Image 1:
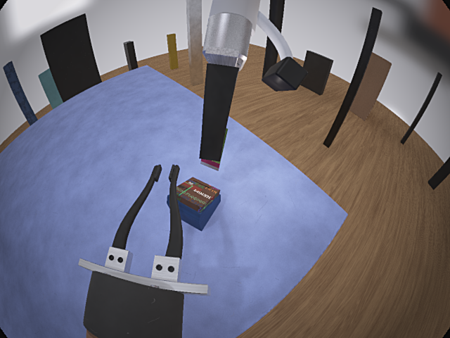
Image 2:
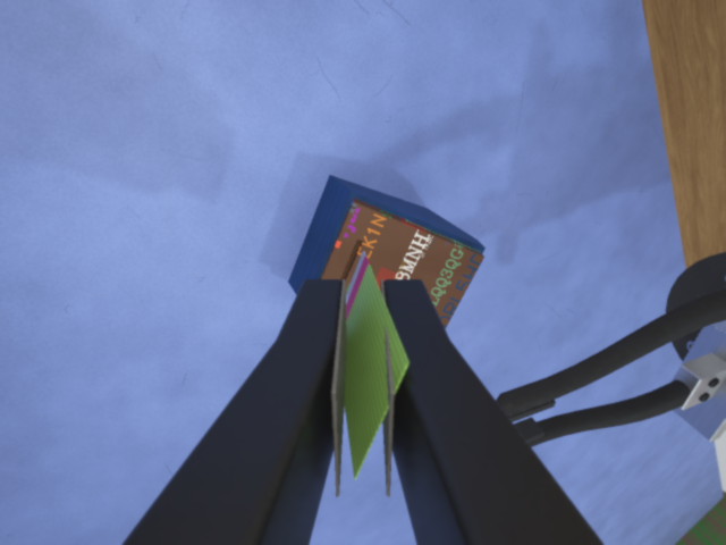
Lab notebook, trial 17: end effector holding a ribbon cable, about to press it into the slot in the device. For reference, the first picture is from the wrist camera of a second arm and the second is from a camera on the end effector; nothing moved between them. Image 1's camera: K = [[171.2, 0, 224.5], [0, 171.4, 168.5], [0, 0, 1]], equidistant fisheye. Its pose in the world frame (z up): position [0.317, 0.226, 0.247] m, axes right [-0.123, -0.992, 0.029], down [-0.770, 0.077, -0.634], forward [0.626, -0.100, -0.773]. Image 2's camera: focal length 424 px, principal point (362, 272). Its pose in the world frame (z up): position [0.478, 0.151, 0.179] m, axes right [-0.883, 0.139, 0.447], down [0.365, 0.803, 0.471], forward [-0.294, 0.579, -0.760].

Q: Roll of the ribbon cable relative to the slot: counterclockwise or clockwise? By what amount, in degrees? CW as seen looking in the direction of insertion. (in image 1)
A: 3 deg counterclockwise

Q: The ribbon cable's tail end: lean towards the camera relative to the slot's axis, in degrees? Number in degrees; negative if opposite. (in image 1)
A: 7

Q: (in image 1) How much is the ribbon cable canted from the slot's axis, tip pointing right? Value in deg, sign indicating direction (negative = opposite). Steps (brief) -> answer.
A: Tip at (209, 167)
10 mm back along its center line: (210, 160)
If it were straight, that would be at (211, 159)
The difference has a component of 0.4 px left
At about 0.85 px/mm, that's 0.4 / 0.85 = 0.5 mm
Its tail end leans asin(0.5 / 10) = 3° that way, so its tip points right
So: 3

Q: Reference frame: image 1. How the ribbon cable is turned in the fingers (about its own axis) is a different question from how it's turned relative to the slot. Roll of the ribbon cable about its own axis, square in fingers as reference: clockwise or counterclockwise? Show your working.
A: Across its tip, its midline runs from (200, 163) to (218, 171)
Square in the fingers, that would run from (199, 165) to (218, 169)
So it's rolled about 20° clockwise
So: clockwise

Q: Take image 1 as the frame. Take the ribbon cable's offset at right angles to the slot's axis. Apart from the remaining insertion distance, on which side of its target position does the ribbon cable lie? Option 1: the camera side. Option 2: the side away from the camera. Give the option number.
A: 1

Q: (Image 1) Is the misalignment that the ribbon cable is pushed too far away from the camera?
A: No

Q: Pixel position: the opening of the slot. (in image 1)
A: (201, 184)

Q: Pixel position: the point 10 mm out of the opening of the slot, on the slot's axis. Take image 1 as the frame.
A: (203, 177)

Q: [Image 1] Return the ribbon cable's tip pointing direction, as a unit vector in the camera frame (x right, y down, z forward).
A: [-0.21, 0.83, 0.52]

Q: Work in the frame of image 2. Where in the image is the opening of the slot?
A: (345, 274)

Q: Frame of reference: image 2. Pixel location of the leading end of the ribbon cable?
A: (348, 291)

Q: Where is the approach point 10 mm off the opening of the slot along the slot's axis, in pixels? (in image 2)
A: (344, 285)

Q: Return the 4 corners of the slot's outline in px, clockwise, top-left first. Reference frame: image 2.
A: (357, 240), (362, 241), (333, 306), (329, 305)

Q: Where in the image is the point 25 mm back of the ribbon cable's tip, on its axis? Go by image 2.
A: (359, 336)

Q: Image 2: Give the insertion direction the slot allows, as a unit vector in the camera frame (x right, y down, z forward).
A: [0.00, -0.33, 0.94]

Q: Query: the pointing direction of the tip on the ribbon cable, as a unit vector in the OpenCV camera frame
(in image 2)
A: [-0.13, -0.37, 0.92]

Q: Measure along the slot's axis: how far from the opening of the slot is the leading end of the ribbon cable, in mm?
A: 26.2 mm

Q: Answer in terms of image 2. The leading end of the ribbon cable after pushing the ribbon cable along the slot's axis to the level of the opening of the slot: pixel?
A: (351, 261)

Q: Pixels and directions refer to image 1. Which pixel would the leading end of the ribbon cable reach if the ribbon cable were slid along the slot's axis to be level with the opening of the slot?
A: (204, 185)
